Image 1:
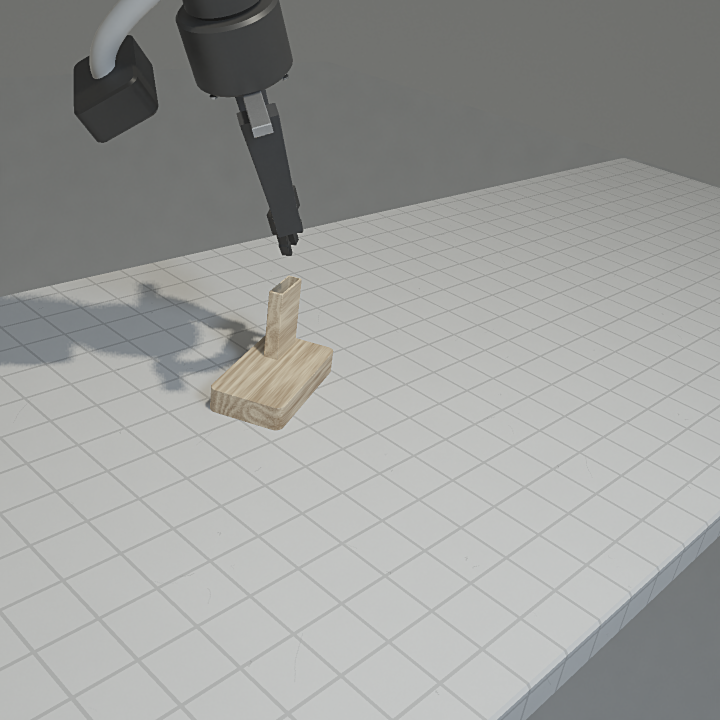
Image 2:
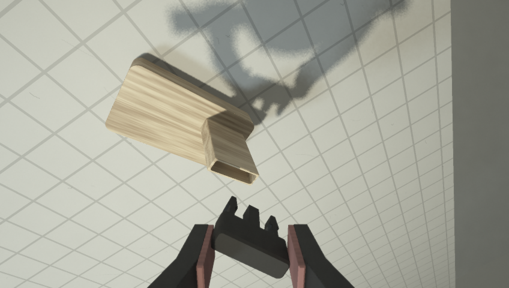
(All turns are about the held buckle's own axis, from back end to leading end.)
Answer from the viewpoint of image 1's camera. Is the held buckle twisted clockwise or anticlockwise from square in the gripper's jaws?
clockwise

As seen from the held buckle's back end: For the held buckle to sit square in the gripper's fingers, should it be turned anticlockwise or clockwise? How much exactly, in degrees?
29° anticlockwise

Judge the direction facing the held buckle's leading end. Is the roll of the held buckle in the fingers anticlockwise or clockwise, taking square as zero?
anticlockwise

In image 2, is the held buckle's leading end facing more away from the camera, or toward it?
away

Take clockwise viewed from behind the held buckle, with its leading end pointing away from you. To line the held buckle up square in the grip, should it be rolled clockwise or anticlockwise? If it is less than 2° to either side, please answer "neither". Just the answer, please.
anticlockwise
